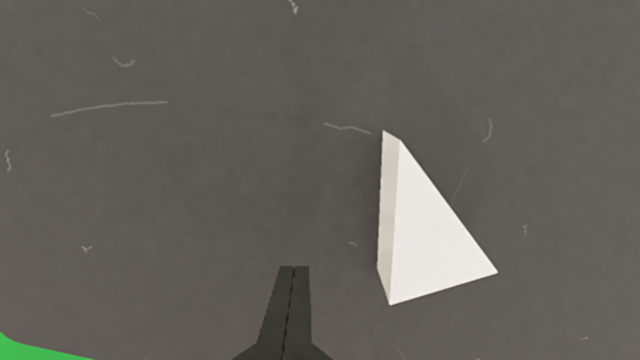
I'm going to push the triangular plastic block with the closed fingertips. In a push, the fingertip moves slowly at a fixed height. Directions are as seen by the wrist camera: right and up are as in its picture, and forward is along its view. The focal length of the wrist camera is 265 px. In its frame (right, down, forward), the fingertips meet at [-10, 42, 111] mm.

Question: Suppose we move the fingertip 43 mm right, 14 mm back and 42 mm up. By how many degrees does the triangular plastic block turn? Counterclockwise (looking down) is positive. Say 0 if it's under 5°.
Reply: -22
